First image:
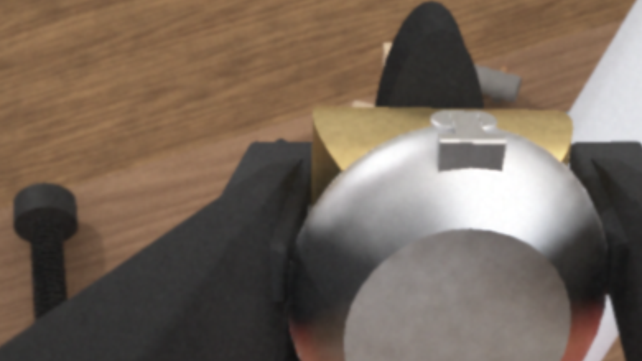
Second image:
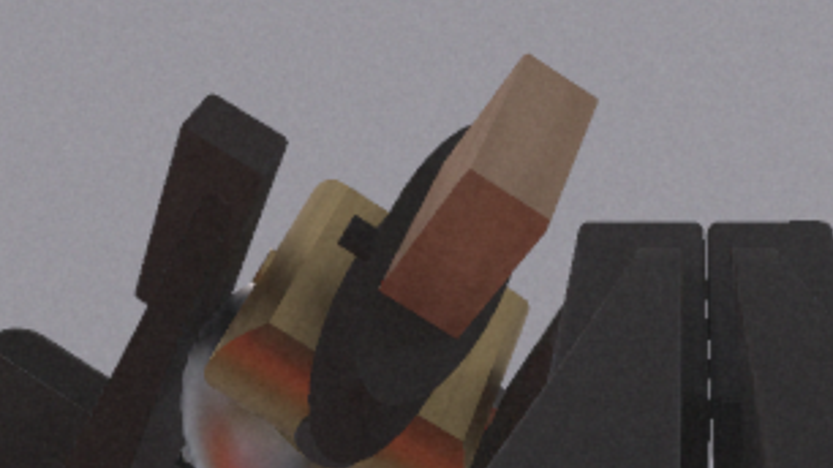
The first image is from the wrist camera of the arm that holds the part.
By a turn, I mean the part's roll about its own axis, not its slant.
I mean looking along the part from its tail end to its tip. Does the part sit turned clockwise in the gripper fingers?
yes

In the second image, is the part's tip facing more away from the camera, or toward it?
toward

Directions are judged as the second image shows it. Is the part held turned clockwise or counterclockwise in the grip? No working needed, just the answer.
counterclockwise

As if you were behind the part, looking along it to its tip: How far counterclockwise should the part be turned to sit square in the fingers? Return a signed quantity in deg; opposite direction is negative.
+4

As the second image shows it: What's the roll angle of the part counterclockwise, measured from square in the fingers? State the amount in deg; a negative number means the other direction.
+4
